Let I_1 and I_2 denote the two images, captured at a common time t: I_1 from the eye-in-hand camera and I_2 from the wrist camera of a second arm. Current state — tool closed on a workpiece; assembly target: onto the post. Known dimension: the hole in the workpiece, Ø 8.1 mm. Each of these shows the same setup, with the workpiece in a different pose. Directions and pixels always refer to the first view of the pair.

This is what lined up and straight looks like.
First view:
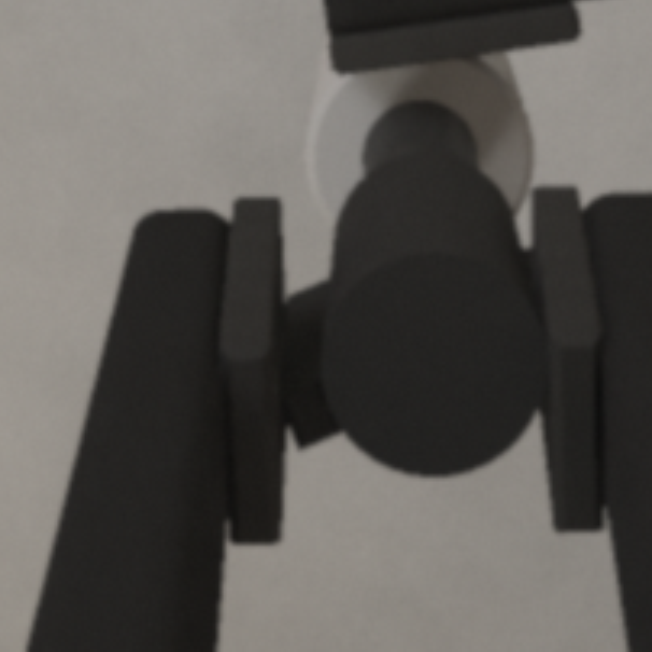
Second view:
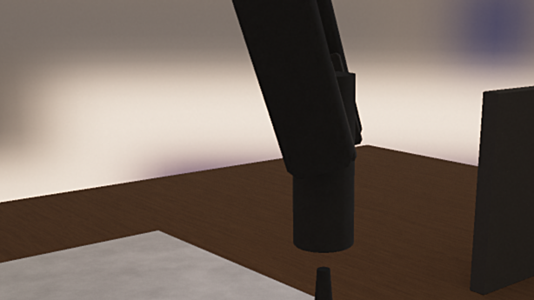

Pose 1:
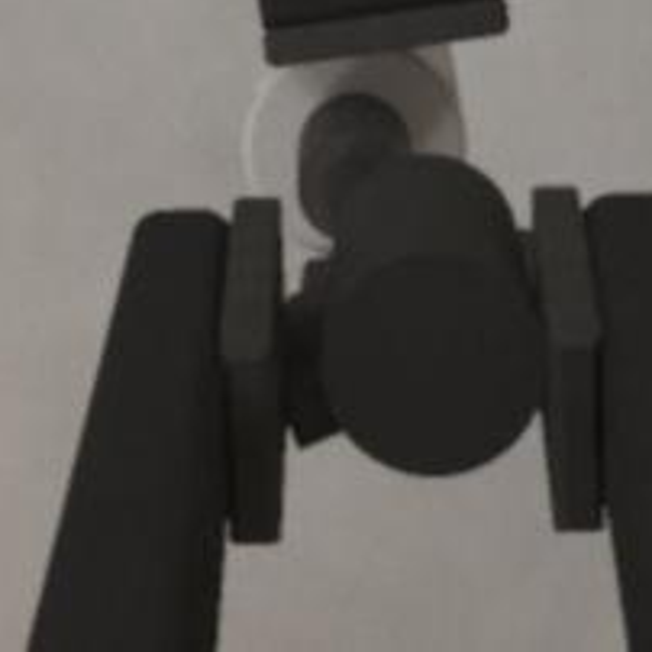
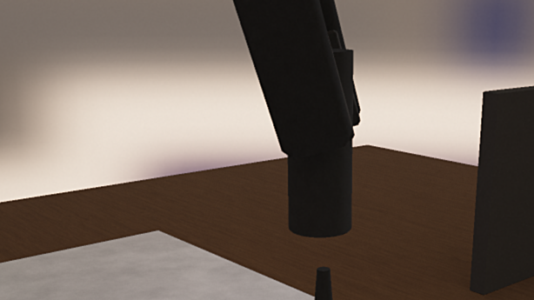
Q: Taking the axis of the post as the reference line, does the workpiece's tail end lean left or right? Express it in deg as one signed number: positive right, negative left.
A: 0

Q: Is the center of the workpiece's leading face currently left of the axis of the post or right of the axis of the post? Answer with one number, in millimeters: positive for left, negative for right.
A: -4
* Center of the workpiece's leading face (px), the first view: [426, 244]

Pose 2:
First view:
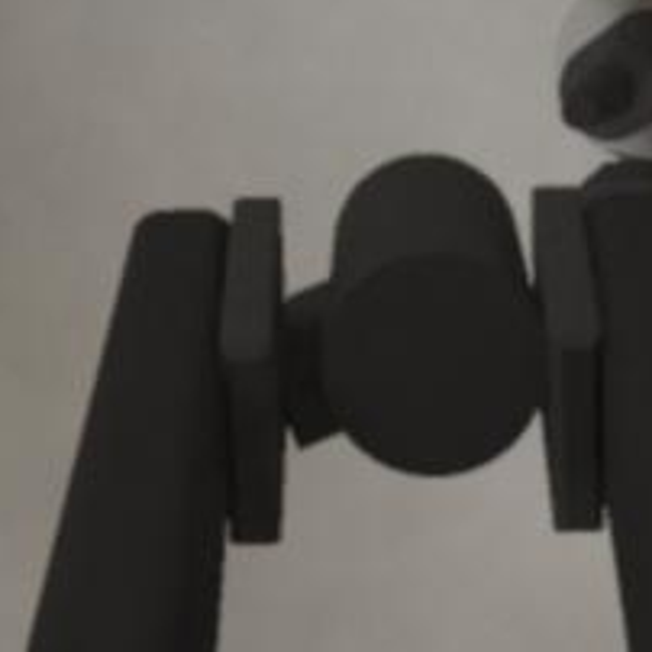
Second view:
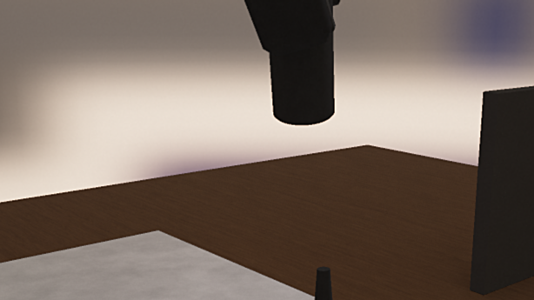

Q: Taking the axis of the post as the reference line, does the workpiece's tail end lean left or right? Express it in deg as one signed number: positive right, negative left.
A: 15

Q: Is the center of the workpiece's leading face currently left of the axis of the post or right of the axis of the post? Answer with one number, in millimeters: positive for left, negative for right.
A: 3
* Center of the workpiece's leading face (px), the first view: [426, 244]

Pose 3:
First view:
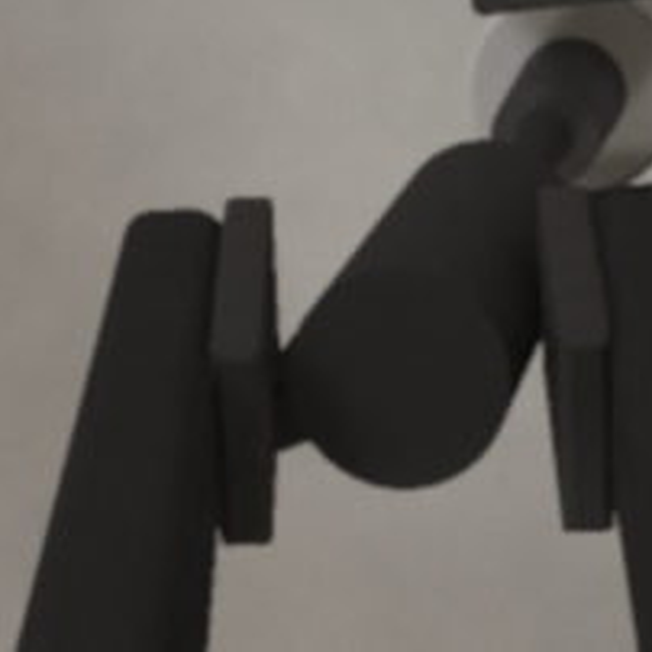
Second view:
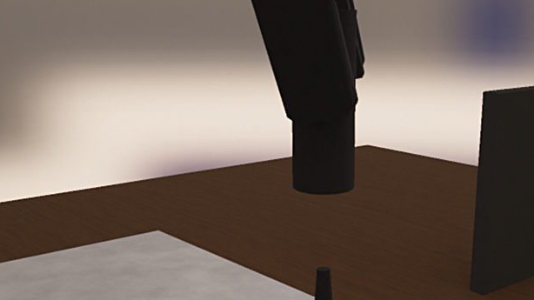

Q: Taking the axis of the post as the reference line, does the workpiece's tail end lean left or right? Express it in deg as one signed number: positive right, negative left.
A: 0

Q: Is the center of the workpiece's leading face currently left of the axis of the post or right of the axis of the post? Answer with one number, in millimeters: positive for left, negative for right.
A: 0
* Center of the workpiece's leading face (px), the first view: [488, 230]

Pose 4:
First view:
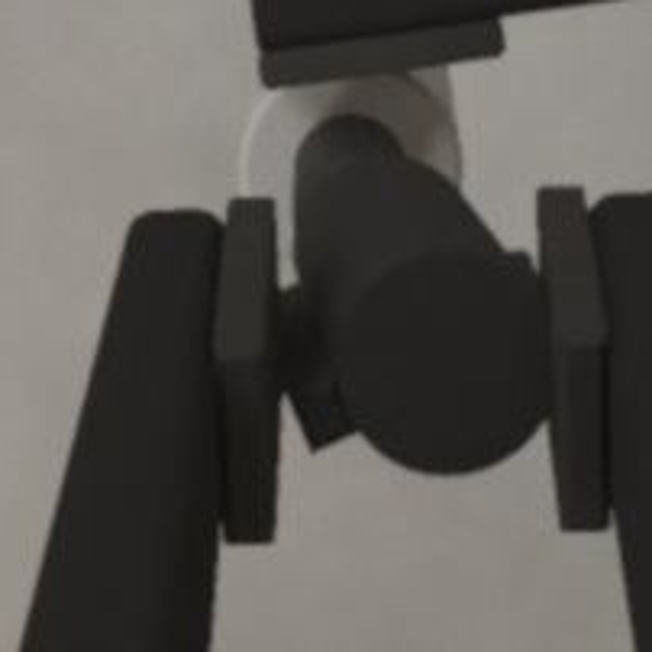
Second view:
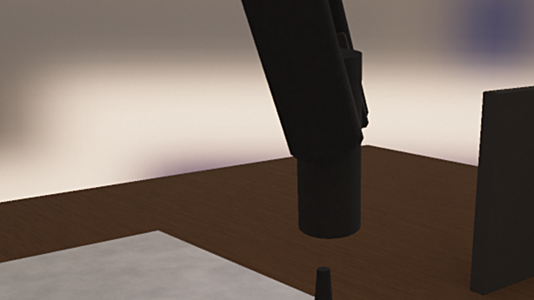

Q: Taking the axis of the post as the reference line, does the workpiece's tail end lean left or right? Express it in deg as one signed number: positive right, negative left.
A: 6

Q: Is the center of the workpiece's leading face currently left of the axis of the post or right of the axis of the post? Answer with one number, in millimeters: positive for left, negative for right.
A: -2
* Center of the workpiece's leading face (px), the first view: [384, 246]
